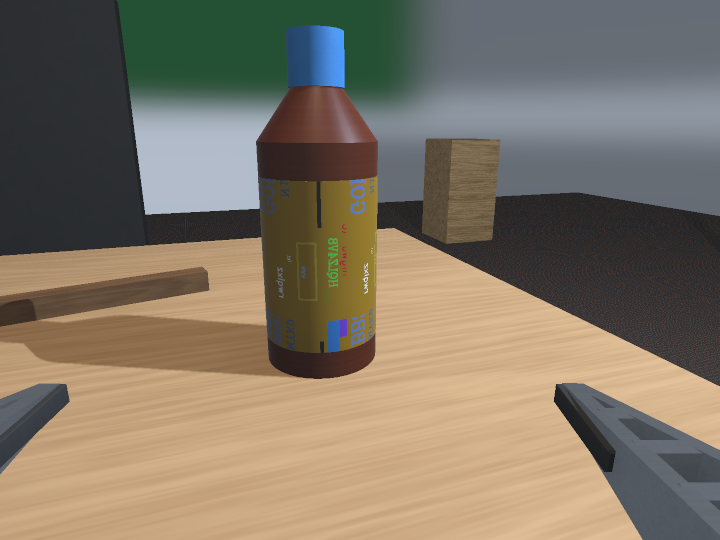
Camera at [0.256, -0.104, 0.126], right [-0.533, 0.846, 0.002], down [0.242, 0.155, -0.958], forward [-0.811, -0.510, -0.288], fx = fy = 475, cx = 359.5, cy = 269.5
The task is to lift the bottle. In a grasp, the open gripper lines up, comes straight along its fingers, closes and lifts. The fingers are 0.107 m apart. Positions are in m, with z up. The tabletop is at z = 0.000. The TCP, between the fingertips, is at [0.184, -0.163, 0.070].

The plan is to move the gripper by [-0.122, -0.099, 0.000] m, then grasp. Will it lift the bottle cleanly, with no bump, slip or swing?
Yes

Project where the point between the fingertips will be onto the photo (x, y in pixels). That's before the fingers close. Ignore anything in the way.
[305, 235]

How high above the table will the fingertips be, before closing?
0.071 m

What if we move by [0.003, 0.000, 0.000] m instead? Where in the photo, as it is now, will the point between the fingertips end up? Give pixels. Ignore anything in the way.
[302, 399]

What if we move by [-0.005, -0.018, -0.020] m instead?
[270, 430]

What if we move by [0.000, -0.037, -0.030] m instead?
[210, 450]

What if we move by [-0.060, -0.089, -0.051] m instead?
[240, 374]
